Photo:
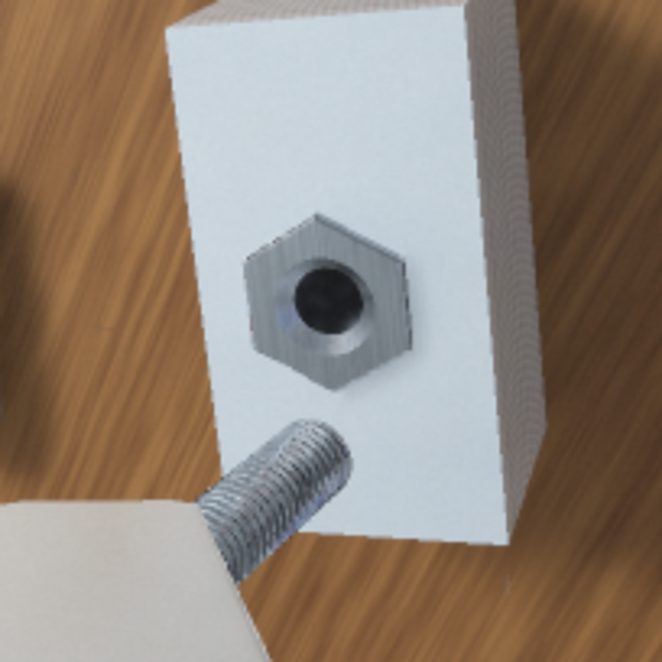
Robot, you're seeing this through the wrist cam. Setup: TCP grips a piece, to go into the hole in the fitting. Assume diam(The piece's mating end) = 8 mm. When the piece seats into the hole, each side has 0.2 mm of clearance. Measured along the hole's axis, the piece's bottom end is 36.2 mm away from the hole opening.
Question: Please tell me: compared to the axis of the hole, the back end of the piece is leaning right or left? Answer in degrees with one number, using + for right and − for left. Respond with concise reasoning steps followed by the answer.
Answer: Tip at [316, 455]
10 mm back along its center line: [267, 497]
If it were straight, that would be at [286, 503]
The difference has a component of 20.3 px left
At about 10.9 px/mm, that's 20.3 / 10.9 = 1.9 mm
Its back end leans asin(1.9 / 10) = 11° that way, so its tip points right
So: -11
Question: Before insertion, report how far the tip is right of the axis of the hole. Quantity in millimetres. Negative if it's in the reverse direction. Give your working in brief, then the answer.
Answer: Tip at [316, 455], hole at [324, 307]
Gap along the axis ≈ 36.2 mm
Pushed straight in, it lands at [399, 322]
Its miss has a component of 76.0 px right
Scale that way ≈ 8.49 px/mm
Offset = 76.0 / 8.49 = 9.0 mm
So: 9.0
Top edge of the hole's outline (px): [325, 273]
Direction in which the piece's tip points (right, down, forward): [0.56, -0.25, 0.79]
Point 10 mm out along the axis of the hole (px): [301, 337]
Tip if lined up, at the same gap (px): [227, 433]
